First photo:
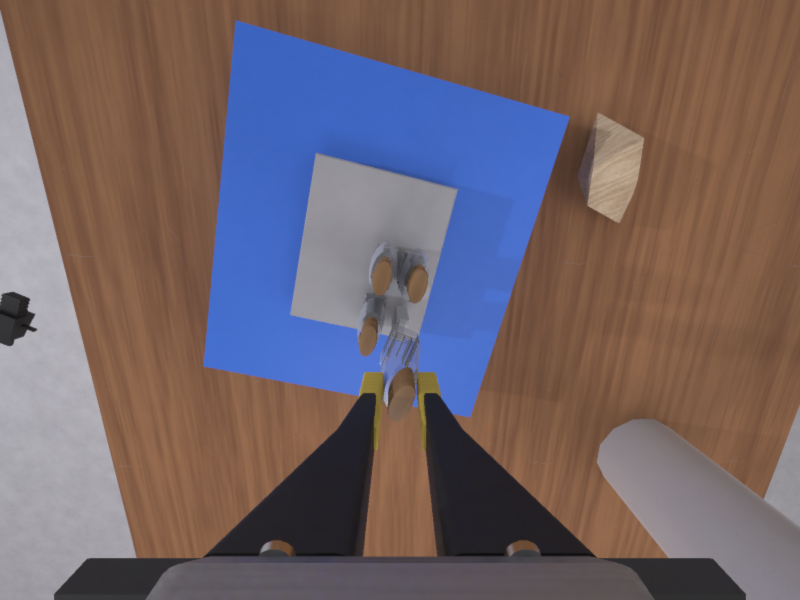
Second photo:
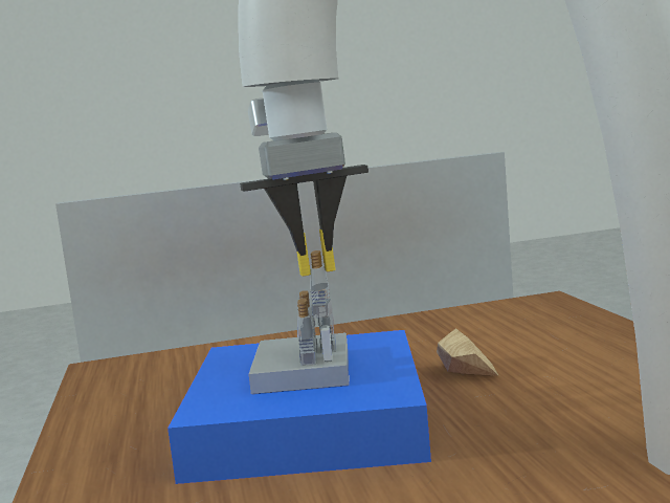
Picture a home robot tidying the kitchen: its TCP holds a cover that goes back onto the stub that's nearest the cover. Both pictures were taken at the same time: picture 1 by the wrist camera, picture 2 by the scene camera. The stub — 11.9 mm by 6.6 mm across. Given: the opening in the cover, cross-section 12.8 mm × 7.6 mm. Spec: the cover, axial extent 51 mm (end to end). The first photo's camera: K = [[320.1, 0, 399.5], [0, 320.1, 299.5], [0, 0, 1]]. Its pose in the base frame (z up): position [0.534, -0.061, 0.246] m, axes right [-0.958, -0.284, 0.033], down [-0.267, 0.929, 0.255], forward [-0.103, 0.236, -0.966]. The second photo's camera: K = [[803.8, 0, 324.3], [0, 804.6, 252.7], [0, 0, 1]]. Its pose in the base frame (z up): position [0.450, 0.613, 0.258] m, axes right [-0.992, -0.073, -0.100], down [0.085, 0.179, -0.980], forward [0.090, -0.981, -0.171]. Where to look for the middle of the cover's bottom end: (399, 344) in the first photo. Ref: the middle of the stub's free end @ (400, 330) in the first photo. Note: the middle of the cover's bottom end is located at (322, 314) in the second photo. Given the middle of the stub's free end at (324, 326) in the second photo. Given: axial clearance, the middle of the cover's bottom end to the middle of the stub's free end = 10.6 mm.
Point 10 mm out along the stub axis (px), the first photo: (401, 338)
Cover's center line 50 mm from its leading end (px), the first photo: (401, 402)
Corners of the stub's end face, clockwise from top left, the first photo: (397, 319), (408, 322), (403, 342), (392, 339)
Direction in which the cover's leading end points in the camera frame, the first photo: [-0.02, -0.26, 0.97]
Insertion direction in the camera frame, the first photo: [-0.03, -0.26, 0.97]
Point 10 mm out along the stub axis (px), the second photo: (323, 314)
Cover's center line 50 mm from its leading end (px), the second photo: (315, 253)
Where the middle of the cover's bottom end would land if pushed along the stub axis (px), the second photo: (324, 327)
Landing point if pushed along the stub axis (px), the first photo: (398, 336)
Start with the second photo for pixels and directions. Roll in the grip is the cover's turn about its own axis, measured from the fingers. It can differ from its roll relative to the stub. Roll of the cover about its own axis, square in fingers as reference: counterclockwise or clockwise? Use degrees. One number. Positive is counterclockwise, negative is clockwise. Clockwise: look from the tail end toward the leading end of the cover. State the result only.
-22.9
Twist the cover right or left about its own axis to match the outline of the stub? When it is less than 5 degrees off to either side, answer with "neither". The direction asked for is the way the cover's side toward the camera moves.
Right
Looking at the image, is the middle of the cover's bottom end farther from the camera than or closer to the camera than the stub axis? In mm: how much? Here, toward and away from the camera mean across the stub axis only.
Closer, 3 mm
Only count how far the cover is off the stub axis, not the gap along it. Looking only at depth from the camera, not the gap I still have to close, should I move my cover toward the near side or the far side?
Toward the far side.
